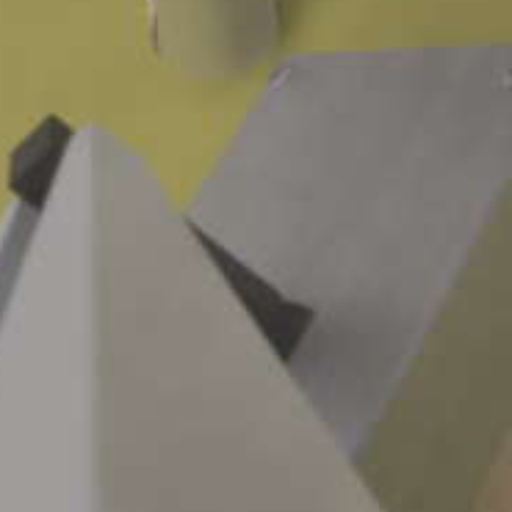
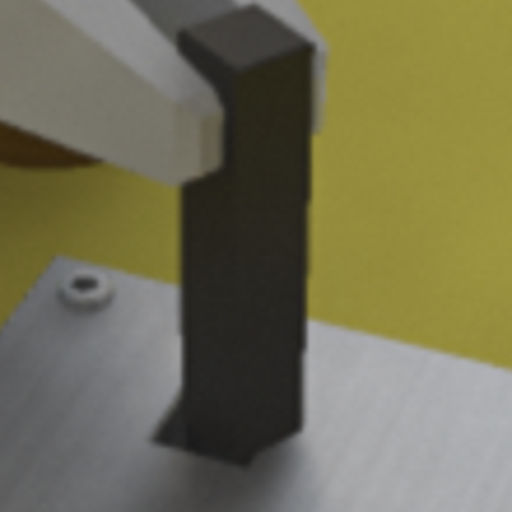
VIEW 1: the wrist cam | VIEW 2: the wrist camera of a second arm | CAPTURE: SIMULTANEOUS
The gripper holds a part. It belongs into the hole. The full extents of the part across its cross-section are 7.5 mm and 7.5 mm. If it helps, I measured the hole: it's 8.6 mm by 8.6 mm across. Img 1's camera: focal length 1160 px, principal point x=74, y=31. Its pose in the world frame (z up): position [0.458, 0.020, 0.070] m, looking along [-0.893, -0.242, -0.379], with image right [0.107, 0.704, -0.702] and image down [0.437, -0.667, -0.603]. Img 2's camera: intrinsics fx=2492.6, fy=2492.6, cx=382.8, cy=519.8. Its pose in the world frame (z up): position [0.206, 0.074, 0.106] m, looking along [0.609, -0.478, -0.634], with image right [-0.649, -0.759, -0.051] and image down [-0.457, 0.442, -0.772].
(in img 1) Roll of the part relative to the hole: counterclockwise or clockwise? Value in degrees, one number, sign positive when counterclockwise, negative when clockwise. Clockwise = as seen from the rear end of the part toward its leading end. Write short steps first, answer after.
Across its leading end, its midline runs from x=243, y=349 to x=287, y=312
Matched to the hole, that would run from x=249, y=357 to x=280, y=304
So it's rolled about 33° clockwise
So: -33

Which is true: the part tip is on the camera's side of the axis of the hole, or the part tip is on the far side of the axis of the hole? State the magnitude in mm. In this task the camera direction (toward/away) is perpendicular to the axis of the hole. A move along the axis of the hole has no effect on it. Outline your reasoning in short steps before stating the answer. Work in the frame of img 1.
Img 1: leading end at x=265, y=330, hole at x=277, y=335
Img 2: leading end at x=242, y=427, hole at x=215, y=423
Let g be the gap along the axis, d the offset away from img 1's camera, and s the offset downward in img 1
s ≈ 0.4 mm
In img 1 it looks 1.5 mm out along the axis: 0.85 g + 0.53 d = 1.5
In img 2 it looks 2.3 mm across the axis (right is positive): 0.87 d + 0.49 s = 2.3
Solving: g = 0.3 mm, d = 2.4 mm
So: Far side, 2.4 mm

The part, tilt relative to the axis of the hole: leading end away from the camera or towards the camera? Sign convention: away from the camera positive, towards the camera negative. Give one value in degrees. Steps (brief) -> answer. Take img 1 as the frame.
If it were straight, the part would be seen about 58° from end-on
It's seen about 57° from end-on
Its rear end leans 58 - 57 = 1° towards the camera, so its leading end points away from the camera
So: 1
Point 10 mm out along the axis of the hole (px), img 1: x=218, y=291
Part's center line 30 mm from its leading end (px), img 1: x=86, y=193
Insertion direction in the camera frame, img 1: [0.75, 0.60, 0.27]
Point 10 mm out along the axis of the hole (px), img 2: x=218, y=331
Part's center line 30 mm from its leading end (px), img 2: x=245, y=133
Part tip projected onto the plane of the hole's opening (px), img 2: x=242, y=429
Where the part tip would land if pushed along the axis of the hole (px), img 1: x=266, y=331

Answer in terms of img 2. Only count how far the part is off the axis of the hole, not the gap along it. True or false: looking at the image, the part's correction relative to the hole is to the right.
False

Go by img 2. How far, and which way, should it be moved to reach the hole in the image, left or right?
2.3 mm left
